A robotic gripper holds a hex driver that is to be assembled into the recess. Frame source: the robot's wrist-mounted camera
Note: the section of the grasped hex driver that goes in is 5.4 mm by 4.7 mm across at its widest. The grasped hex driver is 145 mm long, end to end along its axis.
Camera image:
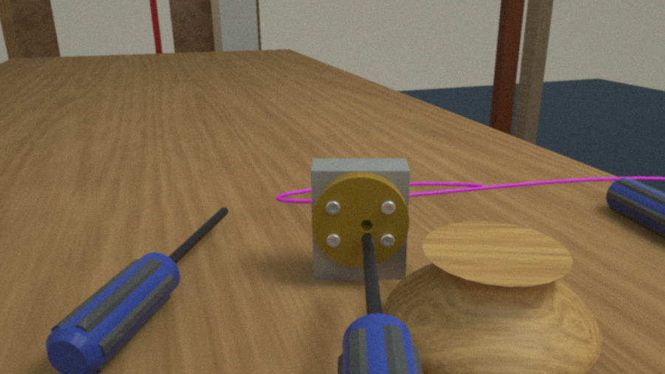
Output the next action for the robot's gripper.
It's lined up and straight, so guide it straight in.
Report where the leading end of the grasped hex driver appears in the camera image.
(367, 237)
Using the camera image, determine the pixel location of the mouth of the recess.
(366, 225)
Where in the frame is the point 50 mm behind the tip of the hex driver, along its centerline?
(372, 294)
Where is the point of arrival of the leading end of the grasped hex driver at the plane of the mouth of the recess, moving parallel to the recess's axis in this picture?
(366, 225)
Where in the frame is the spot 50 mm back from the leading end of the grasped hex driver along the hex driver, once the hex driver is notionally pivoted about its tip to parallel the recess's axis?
(371, 296)
